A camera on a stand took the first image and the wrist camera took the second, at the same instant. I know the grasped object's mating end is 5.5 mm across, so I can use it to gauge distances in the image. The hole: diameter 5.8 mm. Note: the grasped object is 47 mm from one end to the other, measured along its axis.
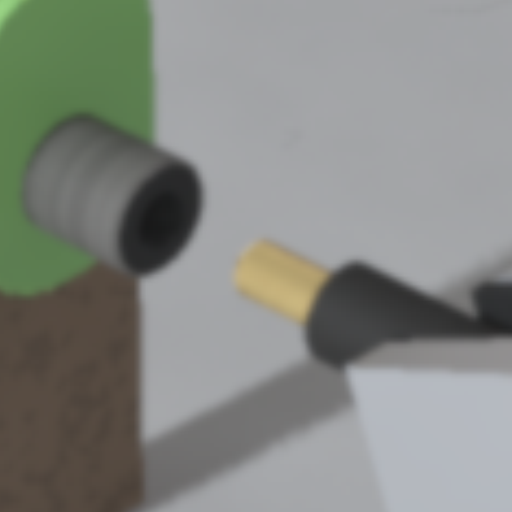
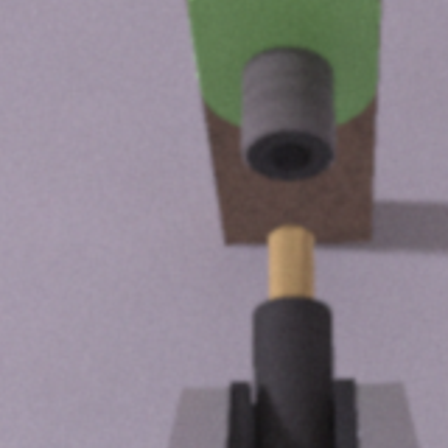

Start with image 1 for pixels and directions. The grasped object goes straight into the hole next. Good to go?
Yes. It's lined up and straight, so slide it straight in.
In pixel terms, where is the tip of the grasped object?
(249, 264)
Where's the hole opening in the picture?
(161, 219)
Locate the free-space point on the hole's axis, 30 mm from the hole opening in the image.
(409, 345)
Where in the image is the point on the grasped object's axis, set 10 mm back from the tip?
(332, 306)
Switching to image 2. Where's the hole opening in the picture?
(289, 156)
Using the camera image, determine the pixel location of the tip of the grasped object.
(291, 233)
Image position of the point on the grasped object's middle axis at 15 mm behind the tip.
(293, 345)
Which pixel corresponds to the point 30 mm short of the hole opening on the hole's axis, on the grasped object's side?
(293, 376)
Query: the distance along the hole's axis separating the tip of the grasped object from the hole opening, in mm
10.9
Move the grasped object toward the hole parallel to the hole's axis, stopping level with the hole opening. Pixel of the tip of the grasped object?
(289, 156)
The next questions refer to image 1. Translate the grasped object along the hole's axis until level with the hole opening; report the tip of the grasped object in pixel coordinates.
(161, 219)
